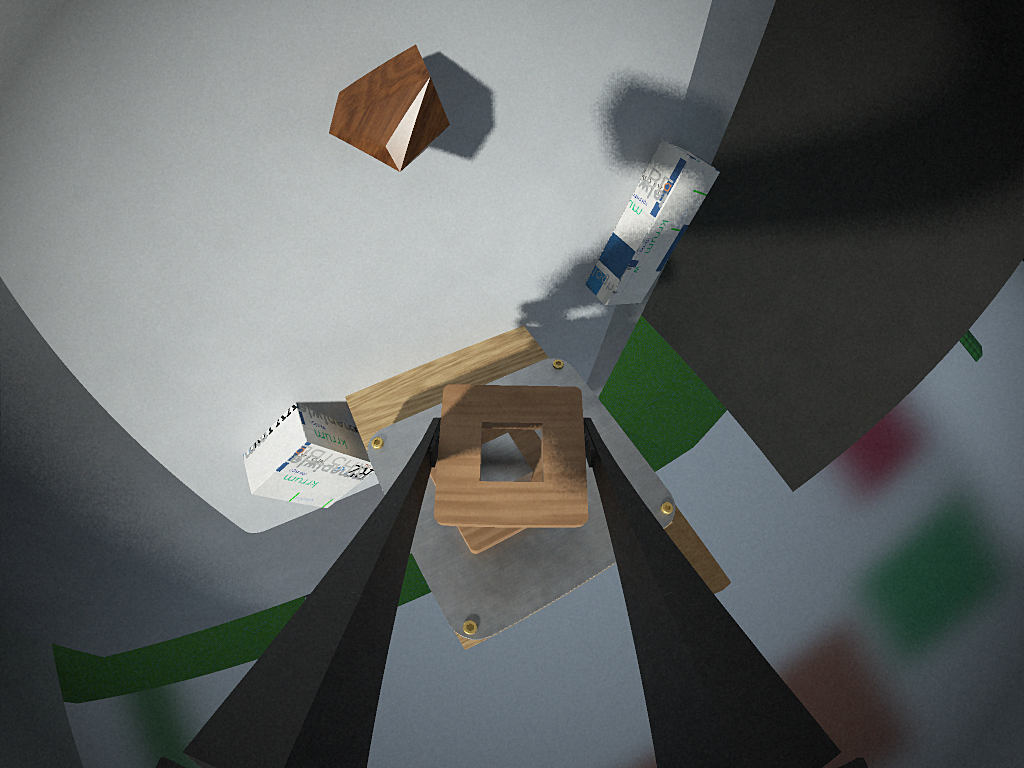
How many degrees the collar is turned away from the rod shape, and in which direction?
30° clockwise
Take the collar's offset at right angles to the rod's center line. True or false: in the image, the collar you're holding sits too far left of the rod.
False
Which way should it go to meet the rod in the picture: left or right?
Left
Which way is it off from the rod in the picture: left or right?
Right
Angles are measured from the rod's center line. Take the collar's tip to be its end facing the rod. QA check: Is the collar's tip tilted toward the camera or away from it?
The tip is tilted 8° away from the camera.
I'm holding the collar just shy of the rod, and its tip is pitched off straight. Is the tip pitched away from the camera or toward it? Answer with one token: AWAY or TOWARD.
AWAY
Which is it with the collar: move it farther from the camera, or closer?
Move it farther from the camera, 5.1 mm.
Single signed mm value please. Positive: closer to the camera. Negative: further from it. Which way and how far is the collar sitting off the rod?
5.1
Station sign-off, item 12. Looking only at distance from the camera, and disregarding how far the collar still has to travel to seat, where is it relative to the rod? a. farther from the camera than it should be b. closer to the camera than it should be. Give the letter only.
b
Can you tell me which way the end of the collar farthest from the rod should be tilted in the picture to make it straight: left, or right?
Right
